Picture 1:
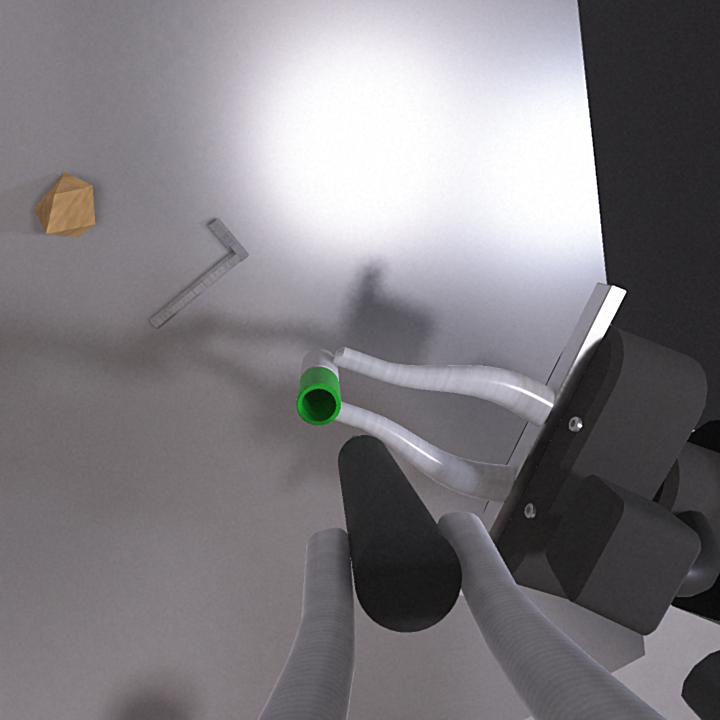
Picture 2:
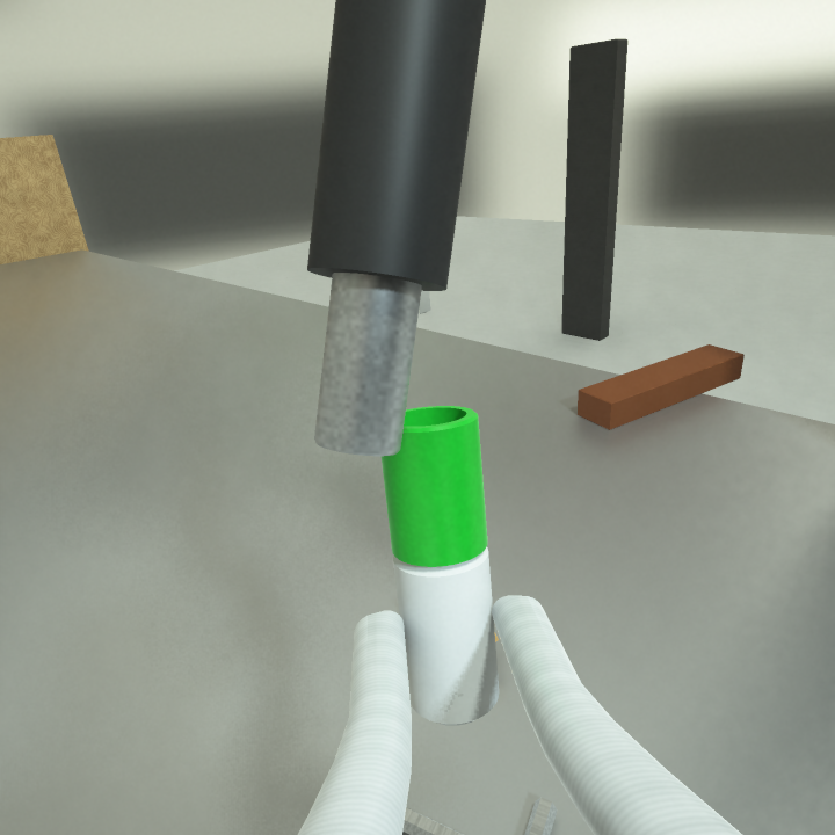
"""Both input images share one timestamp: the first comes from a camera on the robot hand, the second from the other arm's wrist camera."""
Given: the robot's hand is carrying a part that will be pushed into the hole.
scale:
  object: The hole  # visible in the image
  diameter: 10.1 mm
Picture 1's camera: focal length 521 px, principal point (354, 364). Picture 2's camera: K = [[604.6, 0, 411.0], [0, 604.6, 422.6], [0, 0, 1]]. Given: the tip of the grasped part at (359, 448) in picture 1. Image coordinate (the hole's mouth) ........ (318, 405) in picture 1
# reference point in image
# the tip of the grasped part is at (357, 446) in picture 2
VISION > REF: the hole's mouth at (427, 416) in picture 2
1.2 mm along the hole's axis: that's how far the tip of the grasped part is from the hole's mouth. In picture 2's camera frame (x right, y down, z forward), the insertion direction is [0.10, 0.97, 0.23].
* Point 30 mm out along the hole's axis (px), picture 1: (317, 450)
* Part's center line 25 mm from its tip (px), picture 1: (366, 468)
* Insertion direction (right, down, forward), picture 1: [-0.06, -0.27, 0.96]
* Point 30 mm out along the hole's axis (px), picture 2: (403, 167)
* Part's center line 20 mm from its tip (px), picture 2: (381, 246)
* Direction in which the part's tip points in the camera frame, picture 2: [-0.13, 0.98, 0.13]
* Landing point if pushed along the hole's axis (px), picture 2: (358, 457)
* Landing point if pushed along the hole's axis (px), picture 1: (359, 447)

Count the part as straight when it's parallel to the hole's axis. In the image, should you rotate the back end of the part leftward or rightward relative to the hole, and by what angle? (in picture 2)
Leftward, 13.4°

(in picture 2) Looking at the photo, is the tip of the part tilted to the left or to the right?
To the left.

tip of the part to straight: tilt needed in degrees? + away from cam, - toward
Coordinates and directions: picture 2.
+5.0°

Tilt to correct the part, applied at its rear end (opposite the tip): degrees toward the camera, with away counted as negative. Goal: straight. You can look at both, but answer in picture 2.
5.0°

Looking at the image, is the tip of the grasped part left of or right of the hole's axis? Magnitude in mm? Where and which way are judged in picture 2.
8 mm left

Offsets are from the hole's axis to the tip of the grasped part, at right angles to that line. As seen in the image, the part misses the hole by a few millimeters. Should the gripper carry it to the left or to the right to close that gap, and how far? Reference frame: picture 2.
To the right, 8 mm

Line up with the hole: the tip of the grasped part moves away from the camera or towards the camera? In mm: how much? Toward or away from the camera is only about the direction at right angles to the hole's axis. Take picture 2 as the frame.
16 mm away

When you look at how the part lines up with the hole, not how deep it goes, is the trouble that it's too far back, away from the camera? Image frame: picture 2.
No

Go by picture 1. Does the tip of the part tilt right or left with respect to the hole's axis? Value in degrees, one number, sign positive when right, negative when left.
-1.2
